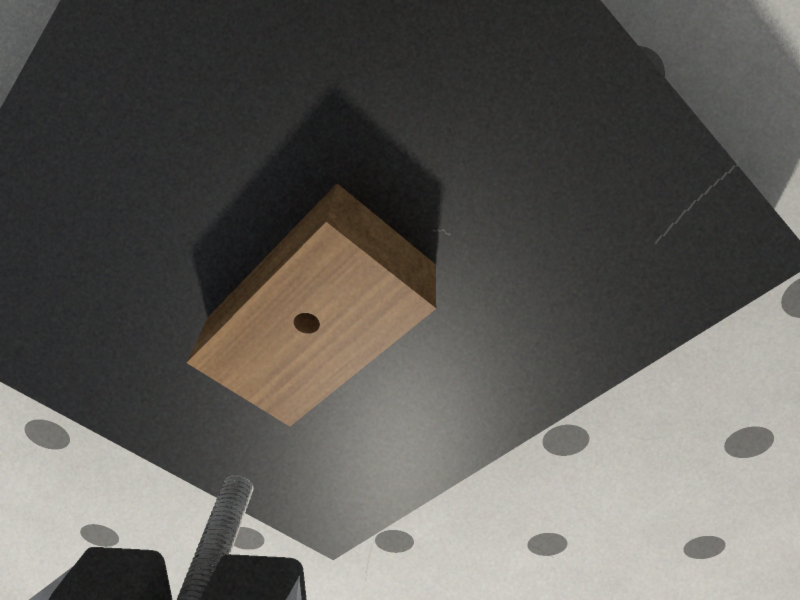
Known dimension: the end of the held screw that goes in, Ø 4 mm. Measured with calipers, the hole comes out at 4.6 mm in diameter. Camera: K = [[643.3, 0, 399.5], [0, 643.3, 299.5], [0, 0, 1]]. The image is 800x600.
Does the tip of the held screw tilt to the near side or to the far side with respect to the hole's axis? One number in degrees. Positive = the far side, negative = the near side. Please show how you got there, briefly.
If it were straight, the held screw would be seen about 54° from end-on
It's seen about 54° from end-on
Its rear end leans 54 - 54 = 0°
Answer: 0

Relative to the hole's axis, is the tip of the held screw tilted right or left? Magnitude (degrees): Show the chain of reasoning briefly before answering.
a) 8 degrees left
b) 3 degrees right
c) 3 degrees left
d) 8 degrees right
Tip at [238, 484]
10 mm back along its center line: [212, 553]
If it were straight, that would be at [217, 555]
The difference has a component of 5.3 px left
At about 8.72 px/mm, that's 5.3 / 8.72 = 0.6 mm
Its rear end leans asin(0.6 / 10) = 3° that way, so its tip points right
Answer: b
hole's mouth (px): [306, 323]
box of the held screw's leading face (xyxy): [223, 474, 254, 494]
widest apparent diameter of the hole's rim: 27 px
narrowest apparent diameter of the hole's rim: 20 px
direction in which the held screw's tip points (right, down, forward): [0.10, -0.57, 0.82]
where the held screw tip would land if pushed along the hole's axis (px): [288, 317]
